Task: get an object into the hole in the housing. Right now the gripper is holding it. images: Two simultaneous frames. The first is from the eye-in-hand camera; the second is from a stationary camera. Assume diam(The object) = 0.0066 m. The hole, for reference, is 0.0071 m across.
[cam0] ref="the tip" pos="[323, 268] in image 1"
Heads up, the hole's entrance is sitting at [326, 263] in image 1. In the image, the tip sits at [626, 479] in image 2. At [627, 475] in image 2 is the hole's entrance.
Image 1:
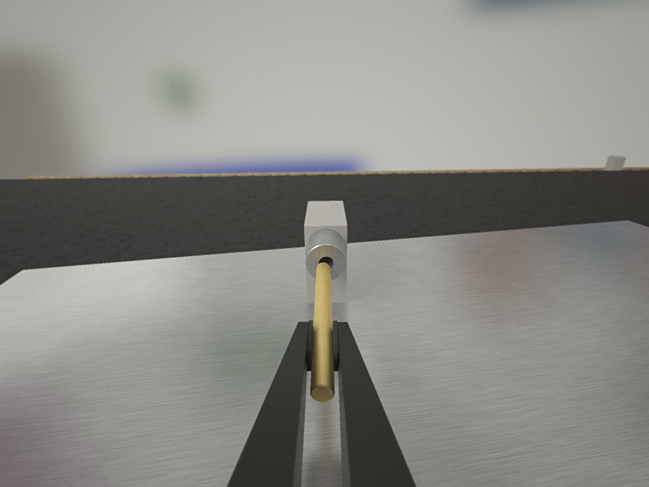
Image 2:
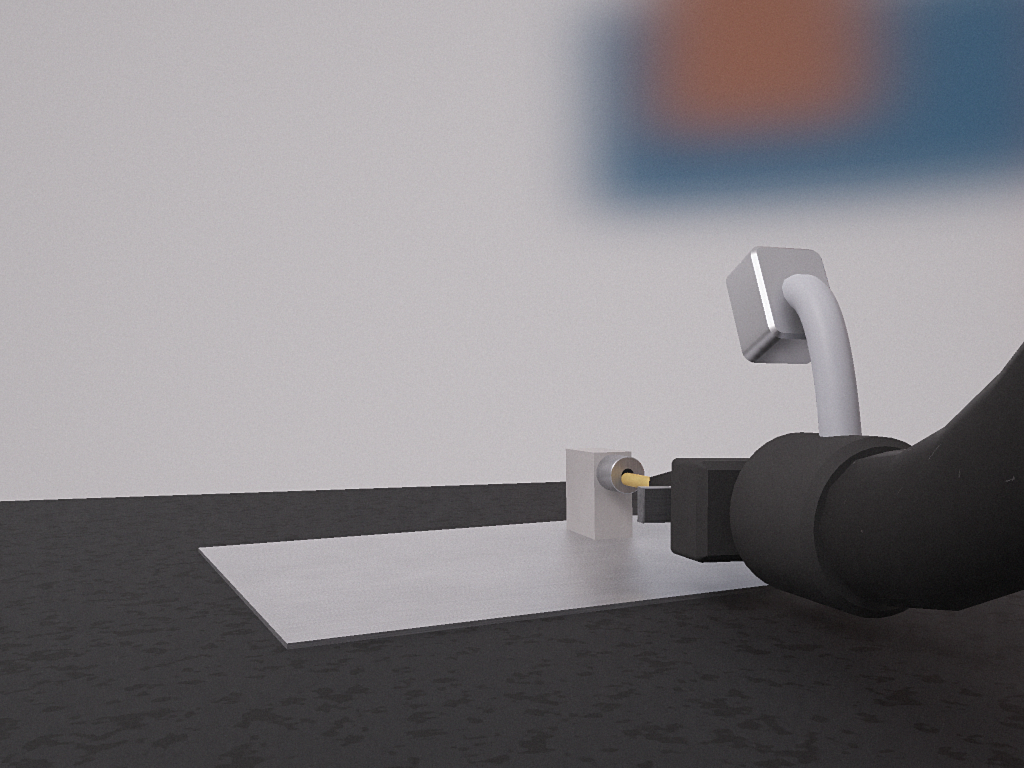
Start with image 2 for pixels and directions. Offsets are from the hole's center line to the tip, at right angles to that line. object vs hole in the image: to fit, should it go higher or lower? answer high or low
high
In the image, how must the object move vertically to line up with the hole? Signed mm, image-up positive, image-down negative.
+2.1 mm
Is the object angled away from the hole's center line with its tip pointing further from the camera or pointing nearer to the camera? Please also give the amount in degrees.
0°
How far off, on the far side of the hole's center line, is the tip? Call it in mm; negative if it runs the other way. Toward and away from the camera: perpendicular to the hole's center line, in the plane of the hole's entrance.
-1.0
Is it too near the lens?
Yes
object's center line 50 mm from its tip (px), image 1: [322, 342]
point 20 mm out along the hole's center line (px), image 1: [326, 285]
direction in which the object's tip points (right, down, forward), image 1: [0.00, -0.40, 0.92]
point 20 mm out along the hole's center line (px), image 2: [643, 478]
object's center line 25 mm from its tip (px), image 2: [646, 482]
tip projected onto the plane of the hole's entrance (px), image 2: [625, 478]
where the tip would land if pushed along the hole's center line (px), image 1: [323, 266]
